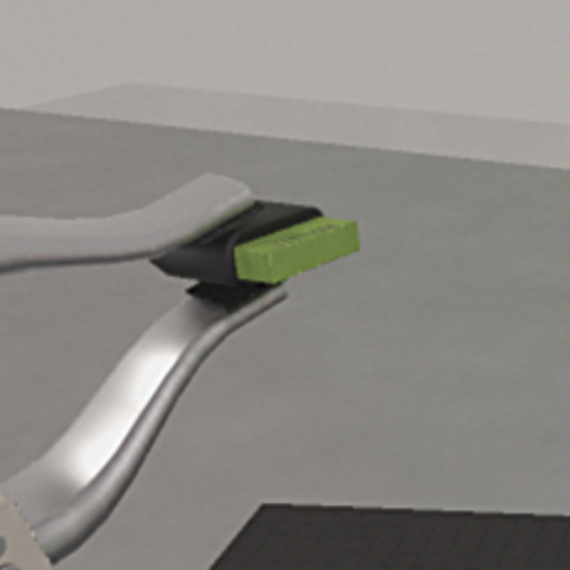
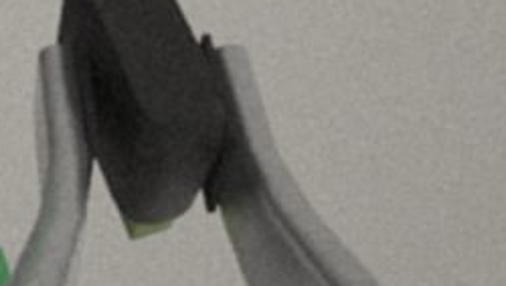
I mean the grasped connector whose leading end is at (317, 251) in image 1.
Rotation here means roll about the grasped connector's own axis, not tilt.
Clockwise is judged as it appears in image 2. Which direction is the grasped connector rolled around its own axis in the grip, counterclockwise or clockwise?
counterclockwise
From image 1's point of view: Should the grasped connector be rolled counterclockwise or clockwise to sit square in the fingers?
counterclockwise
